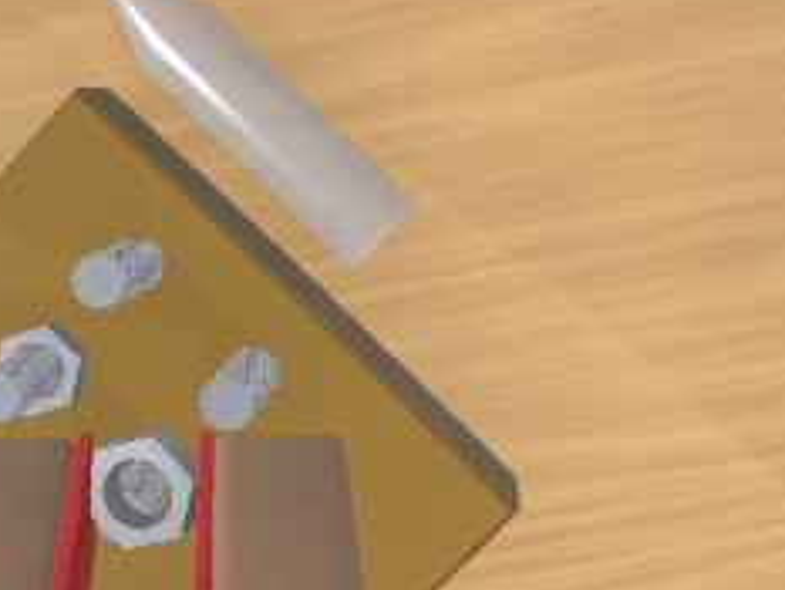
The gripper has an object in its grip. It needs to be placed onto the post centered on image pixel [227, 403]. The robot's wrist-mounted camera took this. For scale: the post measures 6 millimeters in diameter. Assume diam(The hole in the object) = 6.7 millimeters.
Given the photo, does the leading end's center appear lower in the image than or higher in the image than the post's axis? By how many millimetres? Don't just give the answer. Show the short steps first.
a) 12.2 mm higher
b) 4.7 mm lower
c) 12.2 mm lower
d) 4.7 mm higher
Leading end at (153,480), post at (227,403)
Gap along the axis ≈ 17.4 mm
Pushed straight on, it lands at (182,446)
Its miss has a component of 44.3 px down in the image
Scale that way ≈ 9.51 px/mm
Offset = 44.3 / 9.51 = 4.7 mm
So: b
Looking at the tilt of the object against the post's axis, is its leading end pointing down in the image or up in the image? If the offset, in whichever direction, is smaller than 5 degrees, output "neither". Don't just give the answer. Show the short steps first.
Leading end at (153,480)
10 mm back along its center line: (121,507)
If it were straight, that would be at (133,504)
The difference has a component of 3.7 px down in the image
At about 11.0 px/mm, that's 3.7 / 11.0 = 0.3 mm
Its back end leans asin(0.3 / 10) = 2° that way, so its leading end points up in the image
So: neither
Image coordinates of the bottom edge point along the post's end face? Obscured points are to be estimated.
(226,431)
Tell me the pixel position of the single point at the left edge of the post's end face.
(199,402)
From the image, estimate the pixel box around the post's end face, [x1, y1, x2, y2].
[199, 376, 254, 431]
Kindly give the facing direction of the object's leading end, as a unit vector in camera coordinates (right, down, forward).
[0.34, -0.21, 0.92]
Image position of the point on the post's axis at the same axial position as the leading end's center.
(202,434)
